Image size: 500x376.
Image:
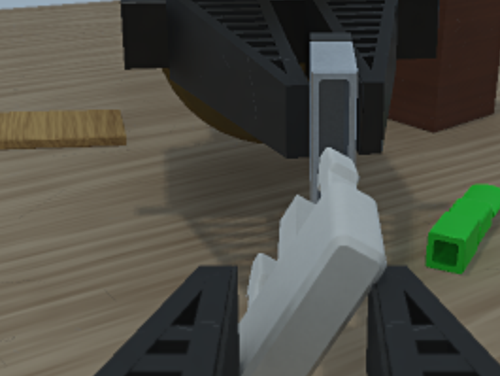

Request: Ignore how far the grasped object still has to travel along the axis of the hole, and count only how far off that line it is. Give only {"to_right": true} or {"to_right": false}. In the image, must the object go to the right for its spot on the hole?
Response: {"to_right": true}

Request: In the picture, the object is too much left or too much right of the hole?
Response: Too much left

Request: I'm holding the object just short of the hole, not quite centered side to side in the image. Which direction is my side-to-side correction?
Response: Rightward.

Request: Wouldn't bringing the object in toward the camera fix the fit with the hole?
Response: Yes

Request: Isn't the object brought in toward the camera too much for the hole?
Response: No

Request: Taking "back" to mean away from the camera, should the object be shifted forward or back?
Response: forward

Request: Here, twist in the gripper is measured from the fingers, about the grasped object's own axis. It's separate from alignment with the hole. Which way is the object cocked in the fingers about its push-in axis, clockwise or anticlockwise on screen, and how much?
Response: clockwise, 30°

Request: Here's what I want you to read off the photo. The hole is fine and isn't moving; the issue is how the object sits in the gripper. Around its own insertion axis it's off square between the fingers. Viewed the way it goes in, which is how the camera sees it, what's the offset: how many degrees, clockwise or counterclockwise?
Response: 30 degrees clockwise

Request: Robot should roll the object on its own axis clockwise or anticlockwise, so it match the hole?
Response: anticlockwise

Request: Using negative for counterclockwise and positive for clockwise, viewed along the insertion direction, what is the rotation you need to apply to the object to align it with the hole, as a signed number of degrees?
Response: -30°
